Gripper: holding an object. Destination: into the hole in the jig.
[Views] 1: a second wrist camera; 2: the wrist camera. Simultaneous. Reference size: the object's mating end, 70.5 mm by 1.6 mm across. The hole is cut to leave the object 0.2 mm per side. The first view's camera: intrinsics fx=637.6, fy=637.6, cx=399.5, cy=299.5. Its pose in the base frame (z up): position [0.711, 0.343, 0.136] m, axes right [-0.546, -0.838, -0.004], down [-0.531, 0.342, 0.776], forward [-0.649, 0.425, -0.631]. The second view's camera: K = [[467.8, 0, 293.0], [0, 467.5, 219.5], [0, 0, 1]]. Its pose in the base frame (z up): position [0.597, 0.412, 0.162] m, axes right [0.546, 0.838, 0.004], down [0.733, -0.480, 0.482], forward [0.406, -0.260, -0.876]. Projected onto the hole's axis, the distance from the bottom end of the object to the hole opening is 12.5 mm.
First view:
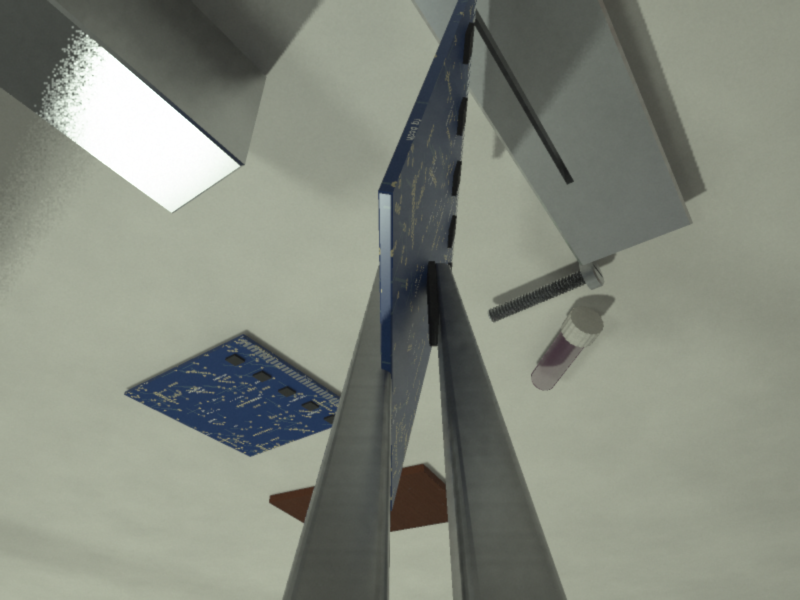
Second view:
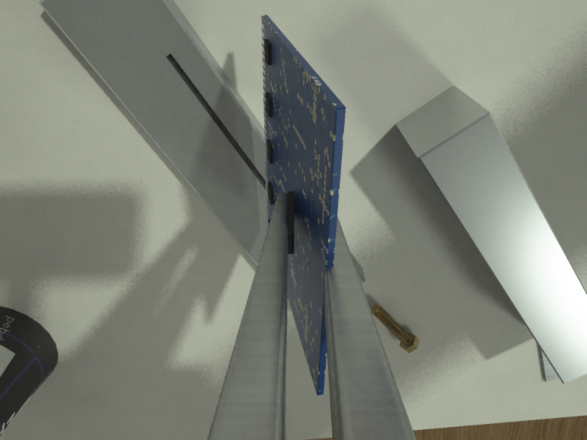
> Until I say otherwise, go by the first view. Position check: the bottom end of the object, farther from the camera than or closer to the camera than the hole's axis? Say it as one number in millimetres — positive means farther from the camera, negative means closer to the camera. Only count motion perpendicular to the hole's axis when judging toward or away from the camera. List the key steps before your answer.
The first view: leading end at (460, 142), hole at (511, 79)
The second view: leading end at (266, 135), hole at (235, 145)
Let g be the gap along the axis, d the offset away from the first view's camera, and s the offset to the right in the first view
s ≈ -12.8 mm
In the first view it looks 10.1 mm out along the axis: 0.54 g + 0.84 d + 0.07 s = 10.1
In the second view it looks -5.8 mm out along the axis: 0.36 g - 0.79 d + 0.49 s = -5.8
Solving: g = 12.5 mm, d = 5.1 mm
Final answer: 5.1
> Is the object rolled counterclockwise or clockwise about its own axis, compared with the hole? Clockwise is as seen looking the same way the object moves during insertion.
Clockwise
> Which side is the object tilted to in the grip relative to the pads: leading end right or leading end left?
Right
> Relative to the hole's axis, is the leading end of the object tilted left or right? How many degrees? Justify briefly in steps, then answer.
Leading end at (460, 142)
50 mm back along its center line: (413, 301)
If it were straight, that would be at (476, 326)
The difference has a component of 55.7 px left
At about 5.98 px/mm, that's 55.7 / 5.98 = 9.3 mm
Its rear end leans asin(9.3 / 50) = 11° that way, so its leading end points right
Final answer: 11 degrees right
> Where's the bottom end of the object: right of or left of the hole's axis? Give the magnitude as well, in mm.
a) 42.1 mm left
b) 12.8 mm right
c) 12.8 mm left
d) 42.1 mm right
c
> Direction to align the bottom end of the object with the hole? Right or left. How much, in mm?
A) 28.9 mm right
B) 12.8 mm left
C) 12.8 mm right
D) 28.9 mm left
C
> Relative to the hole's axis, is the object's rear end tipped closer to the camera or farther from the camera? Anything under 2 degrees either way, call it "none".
Closer
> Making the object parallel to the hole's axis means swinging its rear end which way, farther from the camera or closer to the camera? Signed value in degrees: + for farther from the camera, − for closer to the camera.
8
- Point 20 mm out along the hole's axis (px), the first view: (521, 134)
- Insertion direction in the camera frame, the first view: [0.00, -0.78, 0.63]
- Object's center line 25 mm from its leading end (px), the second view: (282, 173)
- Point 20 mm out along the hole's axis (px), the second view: (229, 167)
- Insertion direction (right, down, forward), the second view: [0.00, -0.48, 0.88]
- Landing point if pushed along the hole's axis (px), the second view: (268, 123)
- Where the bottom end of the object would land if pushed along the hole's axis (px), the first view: (457, 108)
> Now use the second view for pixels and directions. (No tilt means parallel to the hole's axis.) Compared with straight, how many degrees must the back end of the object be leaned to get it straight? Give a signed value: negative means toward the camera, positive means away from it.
-2°
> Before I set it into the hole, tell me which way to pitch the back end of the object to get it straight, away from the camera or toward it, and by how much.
Toward the camera by 2°
